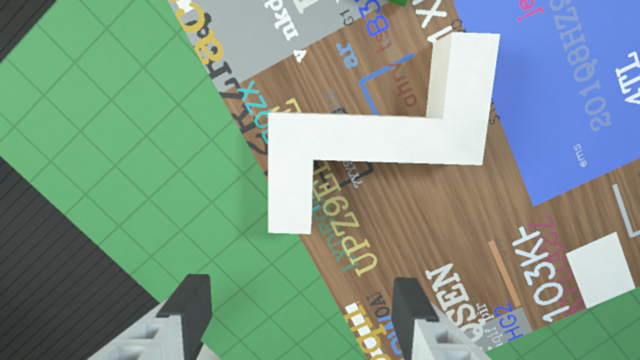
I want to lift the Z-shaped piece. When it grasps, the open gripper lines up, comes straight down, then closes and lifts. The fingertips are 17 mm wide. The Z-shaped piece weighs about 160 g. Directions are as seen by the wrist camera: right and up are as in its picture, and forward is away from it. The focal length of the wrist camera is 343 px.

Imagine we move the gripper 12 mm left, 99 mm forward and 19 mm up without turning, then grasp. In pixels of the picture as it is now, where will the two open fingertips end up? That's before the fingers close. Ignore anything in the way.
[239, 219] and [344, 221]

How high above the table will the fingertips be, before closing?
7 mm

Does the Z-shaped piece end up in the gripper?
Yes.

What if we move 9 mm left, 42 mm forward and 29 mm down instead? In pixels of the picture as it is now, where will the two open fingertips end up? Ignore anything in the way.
[219, 324] and [357, 326]

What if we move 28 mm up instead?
[211, 225] and [392, 228]

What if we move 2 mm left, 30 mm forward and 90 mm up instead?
[227, 90] and [375, 92]

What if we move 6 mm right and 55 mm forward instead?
[254, 263] and [382, 265]

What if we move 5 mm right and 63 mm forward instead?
[254, 259] and [377, 261]

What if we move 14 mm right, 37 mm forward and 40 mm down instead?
[263, 350] and [405, 352]

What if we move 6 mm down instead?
[211, 312] and [392, 315]

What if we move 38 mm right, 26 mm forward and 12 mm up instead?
[308, 253] and [459, 255]
